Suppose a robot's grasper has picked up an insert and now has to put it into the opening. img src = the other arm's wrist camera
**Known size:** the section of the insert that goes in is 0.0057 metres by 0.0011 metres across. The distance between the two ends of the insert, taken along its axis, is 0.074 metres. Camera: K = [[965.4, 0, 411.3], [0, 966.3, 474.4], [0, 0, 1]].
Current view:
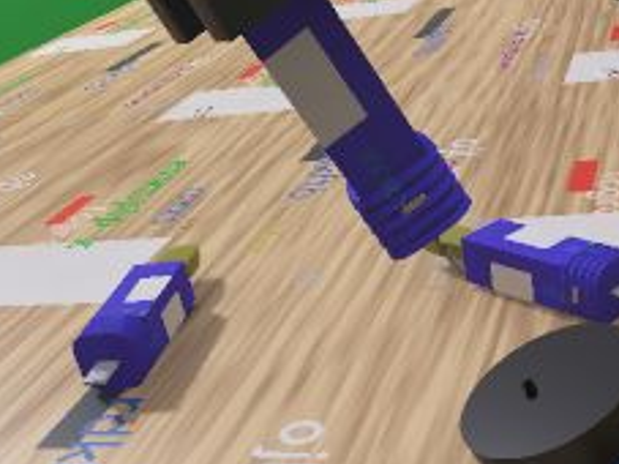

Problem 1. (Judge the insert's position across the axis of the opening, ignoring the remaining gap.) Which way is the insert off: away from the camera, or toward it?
toward
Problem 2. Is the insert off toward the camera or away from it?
toward
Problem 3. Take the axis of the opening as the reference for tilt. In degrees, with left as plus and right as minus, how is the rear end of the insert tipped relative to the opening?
+3°
